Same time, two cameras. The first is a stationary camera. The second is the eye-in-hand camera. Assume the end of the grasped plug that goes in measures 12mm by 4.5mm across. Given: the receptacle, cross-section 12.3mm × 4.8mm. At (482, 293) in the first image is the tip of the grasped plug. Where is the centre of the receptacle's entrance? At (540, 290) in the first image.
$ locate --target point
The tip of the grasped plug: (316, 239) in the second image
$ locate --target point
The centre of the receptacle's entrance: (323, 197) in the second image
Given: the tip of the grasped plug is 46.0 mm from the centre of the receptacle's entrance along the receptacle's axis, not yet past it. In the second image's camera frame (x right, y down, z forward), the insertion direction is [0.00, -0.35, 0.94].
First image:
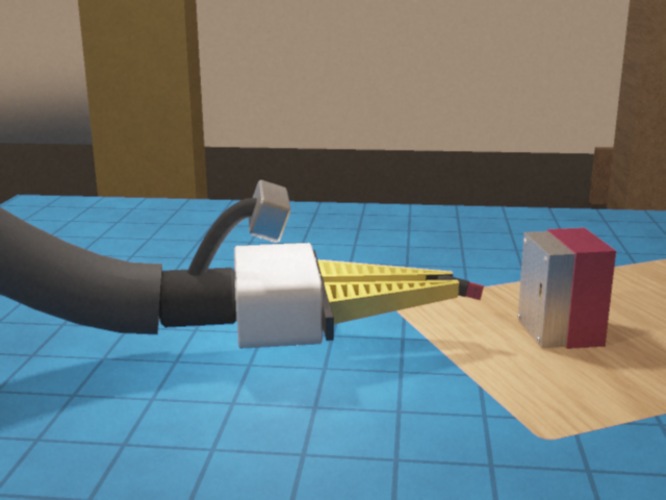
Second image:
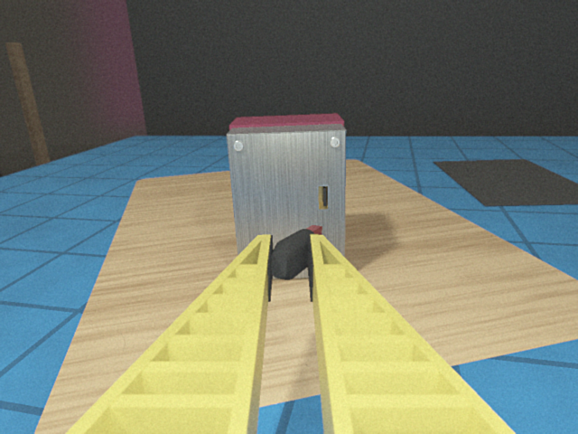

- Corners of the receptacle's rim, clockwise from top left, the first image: (540, 281), (542, 284), (541, 298), (538, 296)
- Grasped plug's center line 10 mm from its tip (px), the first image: (470, 290)
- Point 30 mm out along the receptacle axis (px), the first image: (504, 291)
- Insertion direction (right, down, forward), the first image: [0.99, -0.04, 0.11]
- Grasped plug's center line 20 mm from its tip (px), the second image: (298, 251)
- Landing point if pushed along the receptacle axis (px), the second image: (311, 203)
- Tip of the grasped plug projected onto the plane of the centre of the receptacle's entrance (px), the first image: (537, 290)

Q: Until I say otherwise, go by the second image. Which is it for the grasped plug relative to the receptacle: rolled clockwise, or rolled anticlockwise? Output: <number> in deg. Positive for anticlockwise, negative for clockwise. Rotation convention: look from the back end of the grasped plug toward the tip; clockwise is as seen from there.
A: -2

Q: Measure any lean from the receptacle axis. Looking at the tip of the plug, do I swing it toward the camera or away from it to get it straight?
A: Toward

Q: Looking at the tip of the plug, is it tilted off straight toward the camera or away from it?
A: Away

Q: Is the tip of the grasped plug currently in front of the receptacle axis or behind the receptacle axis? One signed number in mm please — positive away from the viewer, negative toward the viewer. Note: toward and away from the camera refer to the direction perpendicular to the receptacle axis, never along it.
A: +2

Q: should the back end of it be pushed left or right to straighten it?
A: right

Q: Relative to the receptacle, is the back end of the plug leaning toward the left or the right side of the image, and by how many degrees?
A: Toward the left side, 21 degrees
